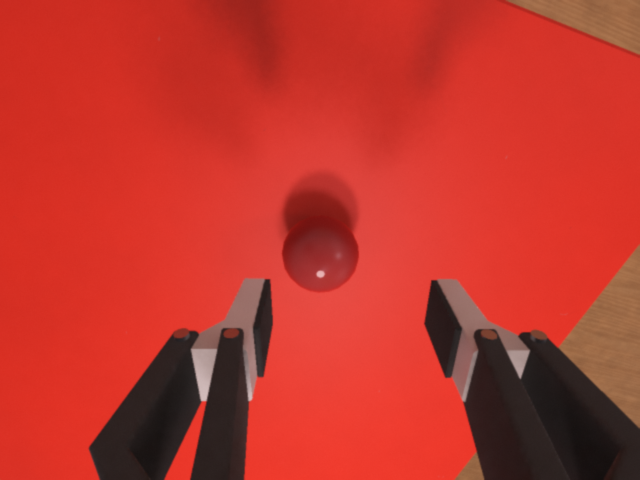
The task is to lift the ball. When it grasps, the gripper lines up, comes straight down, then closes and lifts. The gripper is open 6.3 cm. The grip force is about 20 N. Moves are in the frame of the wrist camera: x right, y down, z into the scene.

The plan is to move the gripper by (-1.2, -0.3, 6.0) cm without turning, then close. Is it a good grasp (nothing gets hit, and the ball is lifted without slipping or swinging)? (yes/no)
no

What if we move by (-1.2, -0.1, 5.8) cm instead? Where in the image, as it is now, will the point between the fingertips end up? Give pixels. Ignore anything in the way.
(319, 283)

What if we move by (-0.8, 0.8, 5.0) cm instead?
(327, 300)

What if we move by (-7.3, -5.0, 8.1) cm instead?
(222, 200)

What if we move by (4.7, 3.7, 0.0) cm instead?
(466, 391)

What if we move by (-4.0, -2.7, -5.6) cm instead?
(209, 233)

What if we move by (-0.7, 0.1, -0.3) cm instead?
(333, 304)

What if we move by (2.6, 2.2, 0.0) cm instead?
(413, 357)

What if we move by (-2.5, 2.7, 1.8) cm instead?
(290, 354)
